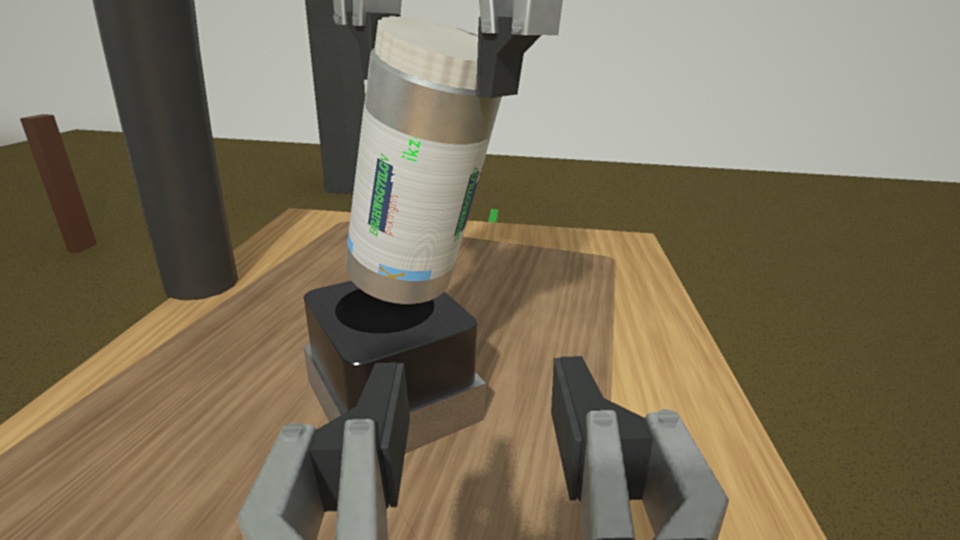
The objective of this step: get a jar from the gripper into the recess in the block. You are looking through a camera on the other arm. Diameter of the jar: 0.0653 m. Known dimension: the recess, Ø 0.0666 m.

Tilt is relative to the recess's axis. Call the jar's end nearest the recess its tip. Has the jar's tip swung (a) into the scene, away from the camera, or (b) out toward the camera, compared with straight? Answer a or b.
a
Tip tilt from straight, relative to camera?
11.8° away from the camera.
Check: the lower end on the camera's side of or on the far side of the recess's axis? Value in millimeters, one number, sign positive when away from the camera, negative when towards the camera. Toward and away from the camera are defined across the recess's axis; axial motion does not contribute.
-16.4
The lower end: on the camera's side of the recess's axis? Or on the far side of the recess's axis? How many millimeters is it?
16.4 mm to the camera's side
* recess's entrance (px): [385, 306]
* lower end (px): [398, 270]
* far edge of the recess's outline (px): [385, 283]
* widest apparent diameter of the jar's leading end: 99 px
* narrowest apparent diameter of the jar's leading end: 59 px
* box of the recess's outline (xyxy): [335, 283, 434, 333]
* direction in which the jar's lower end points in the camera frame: [-0.25, 0.78, 0.57]
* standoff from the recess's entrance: 34.7 mm
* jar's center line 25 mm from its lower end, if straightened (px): [397, 233]
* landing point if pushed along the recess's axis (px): [400, 318]
